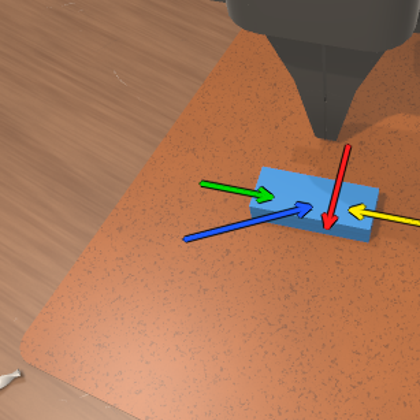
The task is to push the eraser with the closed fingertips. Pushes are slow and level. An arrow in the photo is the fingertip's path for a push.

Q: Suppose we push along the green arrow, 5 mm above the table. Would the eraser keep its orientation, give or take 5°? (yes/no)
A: yes
